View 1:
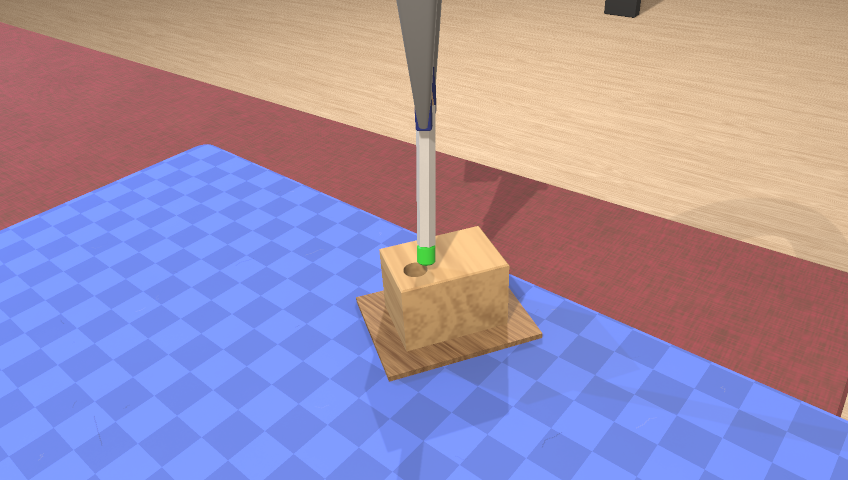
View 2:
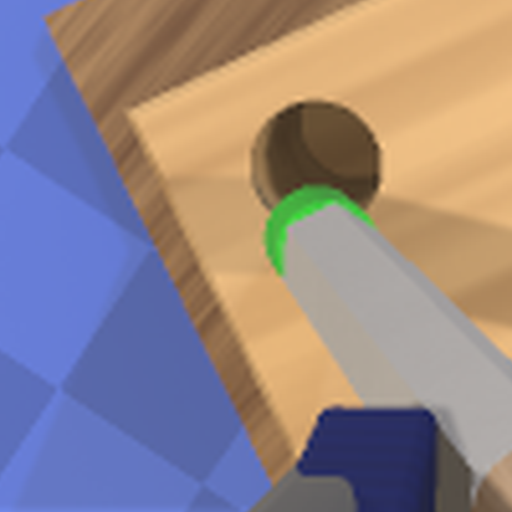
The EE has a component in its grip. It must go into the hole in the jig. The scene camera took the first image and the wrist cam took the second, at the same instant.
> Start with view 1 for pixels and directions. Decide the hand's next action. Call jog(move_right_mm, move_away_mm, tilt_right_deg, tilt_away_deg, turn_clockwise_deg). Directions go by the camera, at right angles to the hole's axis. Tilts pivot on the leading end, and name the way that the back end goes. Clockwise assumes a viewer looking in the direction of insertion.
jog(-5.5, 0.6, -3, -16, 0)
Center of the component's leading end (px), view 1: [426, 263]
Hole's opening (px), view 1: [415, 269]
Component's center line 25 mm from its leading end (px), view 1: [426, 214]
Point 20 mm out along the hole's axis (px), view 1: [413, 236]
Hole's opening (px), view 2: [316, 166]
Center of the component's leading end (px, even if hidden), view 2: [313, 234]
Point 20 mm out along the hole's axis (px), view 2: [284, 200]
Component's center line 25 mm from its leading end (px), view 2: [363, 294]
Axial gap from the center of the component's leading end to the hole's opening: 0.40 cm
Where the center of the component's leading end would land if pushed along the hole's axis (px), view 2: [319, 227]
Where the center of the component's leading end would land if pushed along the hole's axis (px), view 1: [426, 269]
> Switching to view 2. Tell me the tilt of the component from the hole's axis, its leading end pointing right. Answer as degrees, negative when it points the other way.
-15.9
